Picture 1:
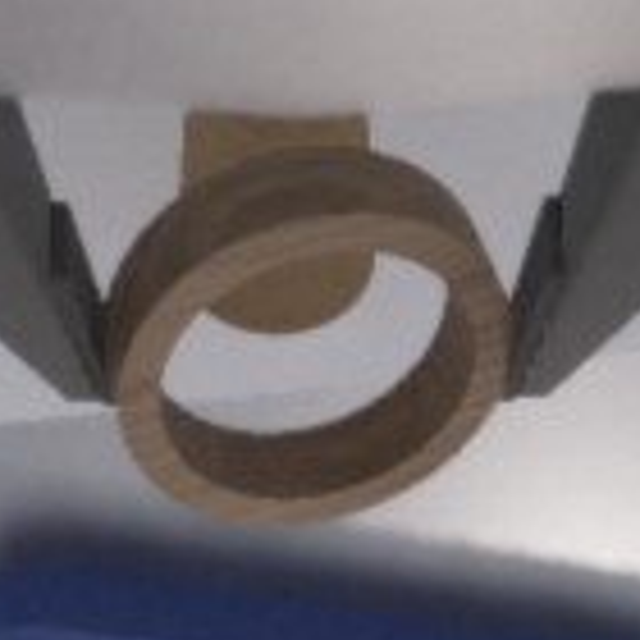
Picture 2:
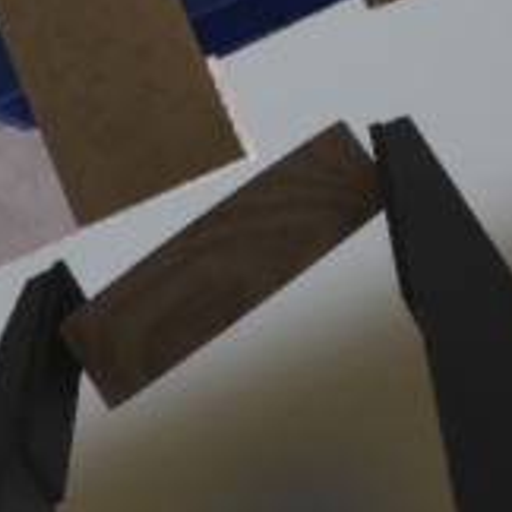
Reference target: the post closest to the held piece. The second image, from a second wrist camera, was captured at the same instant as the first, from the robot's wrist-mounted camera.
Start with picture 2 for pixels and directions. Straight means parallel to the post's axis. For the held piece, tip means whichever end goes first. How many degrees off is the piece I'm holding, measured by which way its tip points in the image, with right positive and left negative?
-12°
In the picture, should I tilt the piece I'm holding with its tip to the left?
No
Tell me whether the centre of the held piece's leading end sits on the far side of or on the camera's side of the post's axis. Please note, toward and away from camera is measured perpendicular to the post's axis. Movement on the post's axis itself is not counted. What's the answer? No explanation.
Far side
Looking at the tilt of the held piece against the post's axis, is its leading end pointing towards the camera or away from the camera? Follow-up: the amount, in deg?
Away, 3 degrees
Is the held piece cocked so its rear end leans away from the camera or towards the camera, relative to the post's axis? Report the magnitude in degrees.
Towards, 3 degrees
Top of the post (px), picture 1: [275, 257]
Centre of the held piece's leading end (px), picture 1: [296, 316]
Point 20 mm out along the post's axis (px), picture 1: [274, 390]
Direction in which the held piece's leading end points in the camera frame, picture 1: [-0.23, -0.79, 0.57]
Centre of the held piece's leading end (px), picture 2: [202, 222]
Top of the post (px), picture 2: [162, 191]
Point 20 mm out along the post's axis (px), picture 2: [231, 360]
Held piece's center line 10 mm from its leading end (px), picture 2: [253, 296]
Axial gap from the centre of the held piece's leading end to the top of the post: 5.0 mm
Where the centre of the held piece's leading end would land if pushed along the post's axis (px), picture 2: [185, 182]
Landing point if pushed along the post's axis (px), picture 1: [296, 285]
